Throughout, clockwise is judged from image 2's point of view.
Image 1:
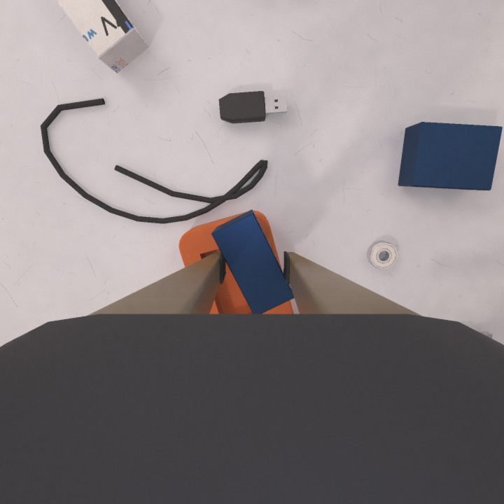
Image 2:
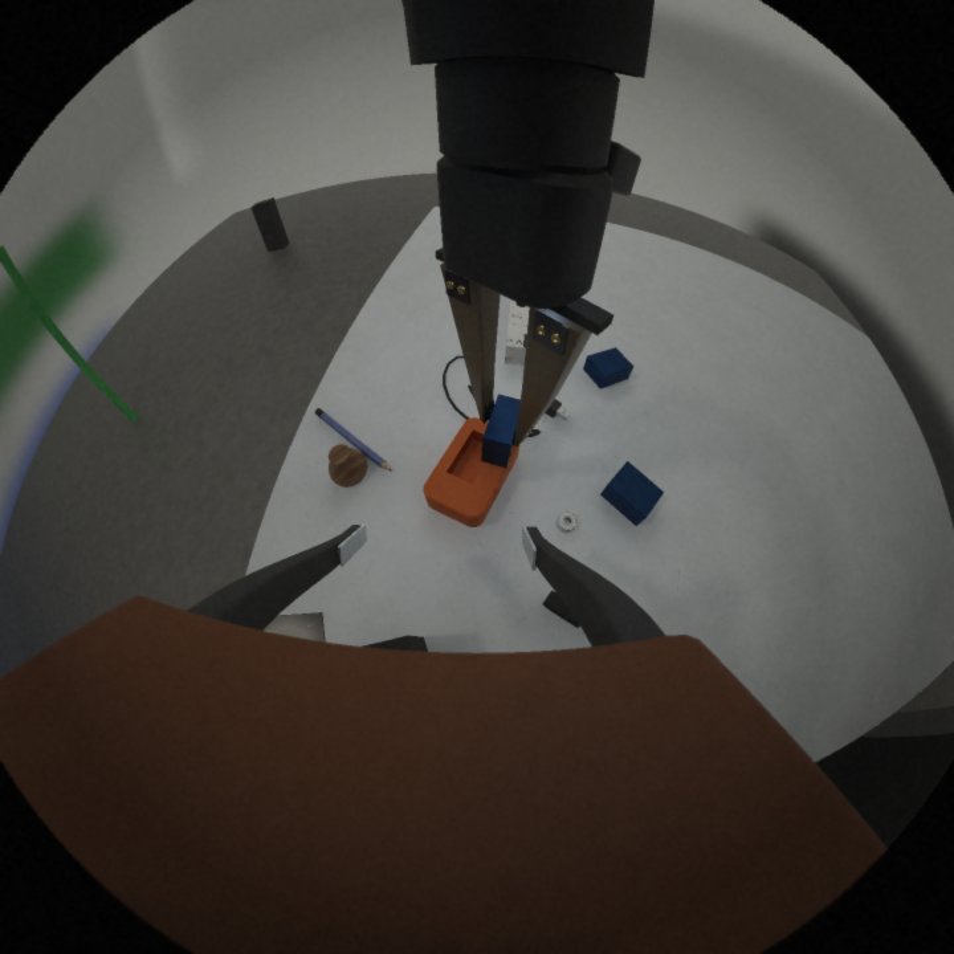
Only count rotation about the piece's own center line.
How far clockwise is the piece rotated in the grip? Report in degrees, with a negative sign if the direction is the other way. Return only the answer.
-26

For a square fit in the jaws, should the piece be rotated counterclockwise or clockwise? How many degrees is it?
clockwise, 26°
